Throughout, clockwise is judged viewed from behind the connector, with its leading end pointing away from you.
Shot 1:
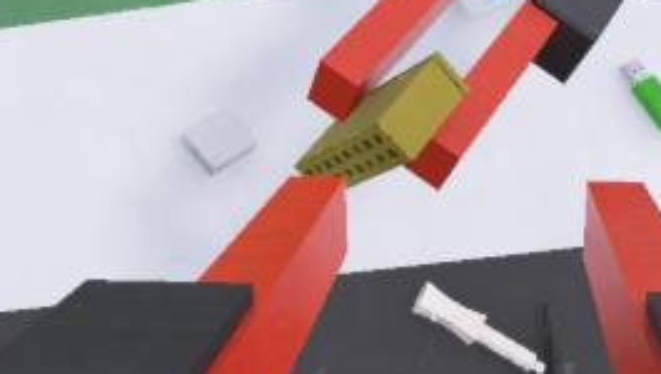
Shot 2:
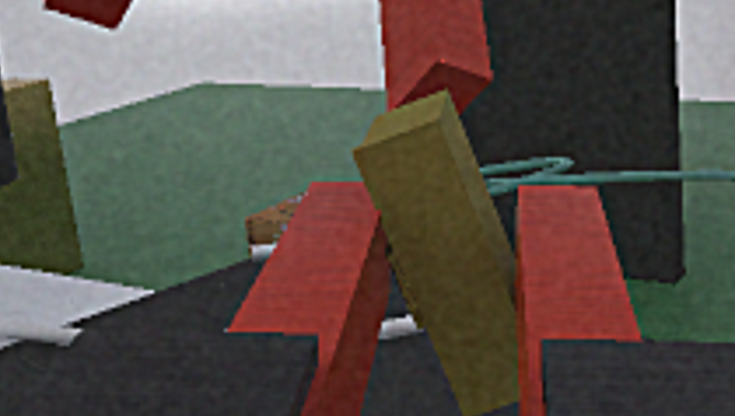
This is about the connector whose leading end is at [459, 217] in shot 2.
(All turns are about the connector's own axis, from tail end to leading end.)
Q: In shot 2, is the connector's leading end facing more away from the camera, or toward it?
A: Away
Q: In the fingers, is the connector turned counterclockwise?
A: Yes
